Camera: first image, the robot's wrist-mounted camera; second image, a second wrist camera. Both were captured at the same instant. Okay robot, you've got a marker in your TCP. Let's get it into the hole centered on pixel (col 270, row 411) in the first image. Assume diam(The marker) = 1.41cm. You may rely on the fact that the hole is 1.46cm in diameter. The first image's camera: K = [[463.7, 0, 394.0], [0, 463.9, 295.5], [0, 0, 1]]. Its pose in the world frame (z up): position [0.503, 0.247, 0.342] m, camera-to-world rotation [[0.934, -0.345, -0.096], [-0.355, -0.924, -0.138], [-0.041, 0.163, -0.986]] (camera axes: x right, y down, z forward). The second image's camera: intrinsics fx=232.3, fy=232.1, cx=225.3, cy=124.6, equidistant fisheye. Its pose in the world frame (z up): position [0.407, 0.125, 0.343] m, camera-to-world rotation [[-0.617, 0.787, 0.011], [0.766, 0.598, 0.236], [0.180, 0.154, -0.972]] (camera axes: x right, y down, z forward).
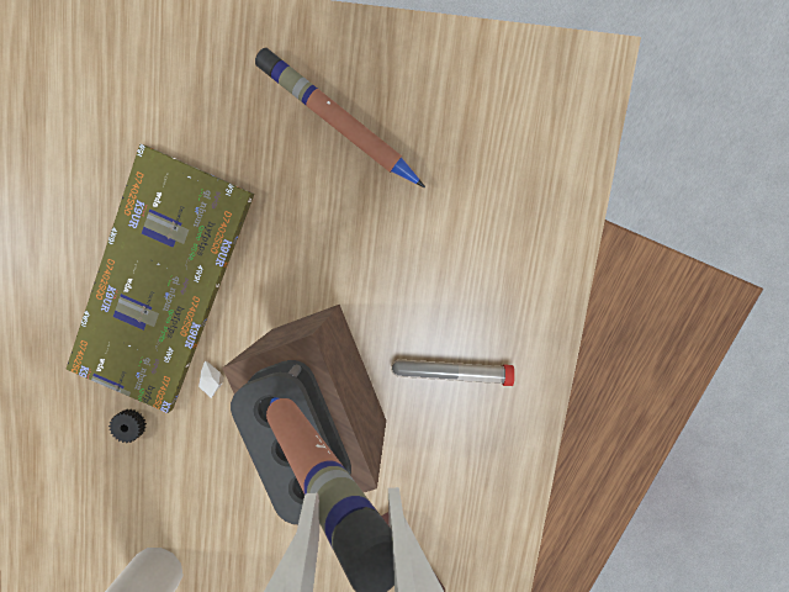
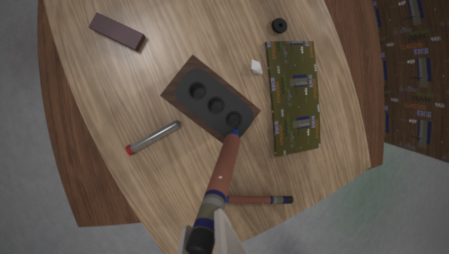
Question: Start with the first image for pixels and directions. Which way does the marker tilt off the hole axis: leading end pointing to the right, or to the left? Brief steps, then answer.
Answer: Leading end at (272, 398)
50 mm back along its center line: (293, 431)
If it were straight, that would be at (235, 446)
The difference has a component of 54.6 px to the right
At about 2.46 px/mm, that's 54.6 / 2.46 = 22.2 mm
Its back end leans asin(22.2 / 50) = 26° that way, so its leading end points to the left
Final answer: Left
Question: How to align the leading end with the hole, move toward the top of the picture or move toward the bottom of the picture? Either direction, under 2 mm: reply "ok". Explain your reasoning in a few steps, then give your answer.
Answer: Leading end at (272, 398), hole at (270, 411)
Gap along the axis ≈ 1.7 mm
Pushed straight in, it lands at (273, 397)
Its miss has a component of 14.6 px toward the top of the picture
Scale that way ≈ 1.87 px/mm
Offset = 14.6 / 1.87 = 7.8 mm
Final answer: Down
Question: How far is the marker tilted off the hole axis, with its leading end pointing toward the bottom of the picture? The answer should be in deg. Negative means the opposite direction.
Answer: 5
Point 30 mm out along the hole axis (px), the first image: (250, 439)
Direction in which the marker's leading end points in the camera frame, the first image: [-0.41, -0.07, 0.91]
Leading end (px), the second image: (236, 127)
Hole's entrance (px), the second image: (233, 119)
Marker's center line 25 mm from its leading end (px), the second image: (232, 140)
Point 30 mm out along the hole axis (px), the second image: (241, 124)
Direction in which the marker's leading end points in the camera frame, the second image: [0.17, -0.44, 0.88]
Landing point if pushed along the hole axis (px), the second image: (236, 127)
